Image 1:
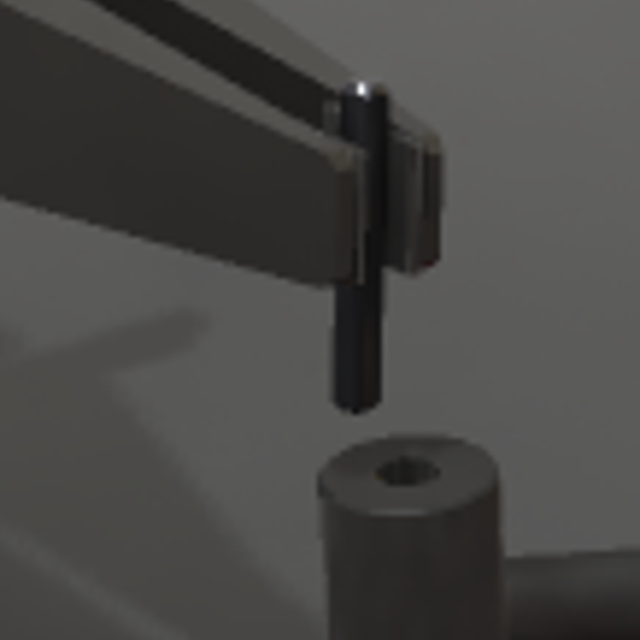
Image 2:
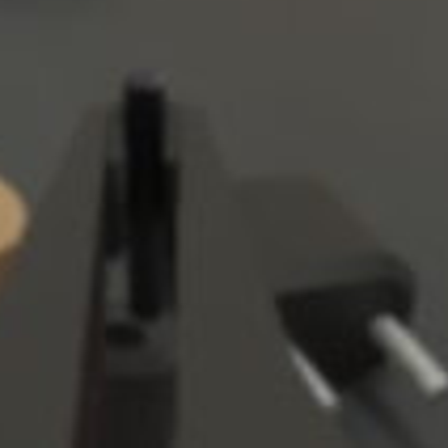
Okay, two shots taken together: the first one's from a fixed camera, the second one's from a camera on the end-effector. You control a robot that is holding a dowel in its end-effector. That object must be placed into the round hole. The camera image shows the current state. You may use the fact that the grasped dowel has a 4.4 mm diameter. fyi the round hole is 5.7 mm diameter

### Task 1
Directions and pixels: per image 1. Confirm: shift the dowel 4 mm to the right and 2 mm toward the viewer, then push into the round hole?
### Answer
Not yet. Swing the dowel's back end 5° to the left and 4° toward the viewer, pivoting on its bottom. Then make that move, and push it straight in.
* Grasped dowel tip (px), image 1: [355, 407]
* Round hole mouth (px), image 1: [408, 471]
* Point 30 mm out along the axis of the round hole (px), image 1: [387, 150]
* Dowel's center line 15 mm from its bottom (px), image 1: [360, 244]
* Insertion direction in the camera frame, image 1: [0.07, 0.94, 0.33]
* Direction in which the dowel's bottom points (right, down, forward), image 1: [-0.03, 0.96, 0.26]
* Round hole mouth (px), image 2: [122, 333]
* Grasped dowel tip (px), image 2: [146, 315]
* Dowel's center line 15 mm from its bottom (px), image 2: [145, 198]
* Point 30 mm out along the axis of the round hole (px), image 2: [150, 99]
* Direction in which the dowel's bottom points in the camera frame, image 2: [0.00, 0.88, 0.47]
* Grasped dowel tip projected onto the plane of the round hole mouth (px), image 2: [141, 355]
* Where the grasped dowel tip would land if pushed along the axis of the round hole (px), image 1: [359, 463]
